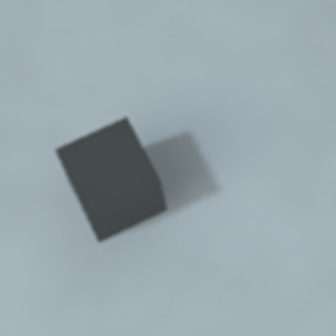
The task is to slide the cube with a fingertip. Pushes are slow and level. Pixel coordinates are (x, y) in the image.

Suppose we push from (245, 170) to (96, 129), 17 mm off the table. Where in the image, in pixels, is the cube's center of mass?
(112, 180)

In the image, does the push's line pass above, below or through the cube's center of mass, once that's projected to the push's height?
Above it

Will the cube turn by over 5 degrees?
Yes
